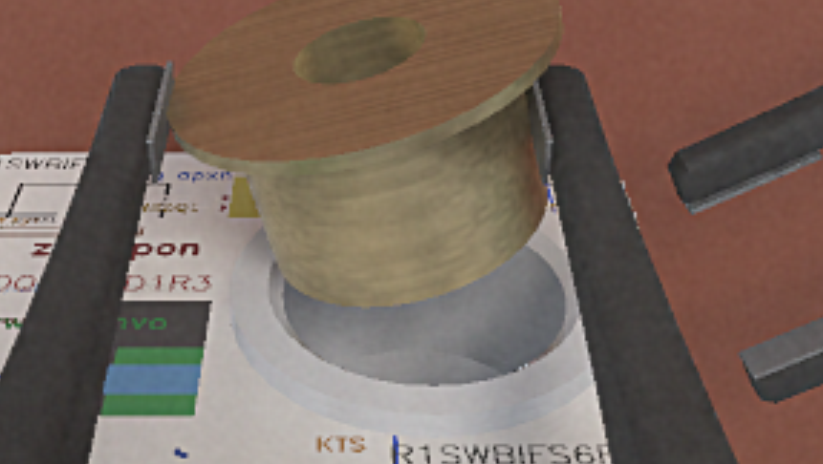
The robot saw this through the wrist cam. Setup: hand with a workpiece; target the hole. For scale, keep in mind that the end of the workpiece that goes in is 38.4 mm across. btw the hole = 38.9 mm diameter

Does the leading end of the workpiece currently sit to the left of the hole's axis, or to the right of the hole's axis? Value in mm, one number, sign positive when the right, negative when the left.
-2.3
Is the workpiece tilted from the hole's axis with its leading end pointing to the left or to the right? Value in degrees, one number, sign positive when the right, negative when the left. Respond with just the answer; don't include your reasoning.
+15
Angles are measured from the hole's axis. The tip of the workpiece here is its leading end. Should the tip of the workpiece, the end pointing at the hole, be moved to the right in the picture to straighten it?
No
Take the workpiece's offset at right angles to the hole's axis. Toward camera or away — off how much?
4.7 mm away from the camera.
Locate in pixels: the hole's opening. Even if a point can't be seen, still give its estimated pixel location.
(424, 281)
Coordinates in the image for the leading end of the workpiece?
(409, 217)
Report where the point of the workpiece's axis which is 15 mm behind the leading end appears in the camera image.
(381, 125)
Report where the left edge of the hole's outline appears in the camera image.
(283, 276)
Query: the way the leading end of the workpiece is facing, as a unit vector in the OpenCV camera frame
[0.26, 0.85, 0.45]
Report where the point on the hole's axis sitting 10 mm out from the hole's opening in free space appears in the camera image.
(426, 220)
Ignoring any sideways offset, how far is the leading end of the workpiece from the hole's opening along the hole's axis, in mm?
7.4 mm
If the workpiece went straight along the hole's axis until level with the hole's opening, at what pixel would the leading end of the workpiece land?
(408, 261)
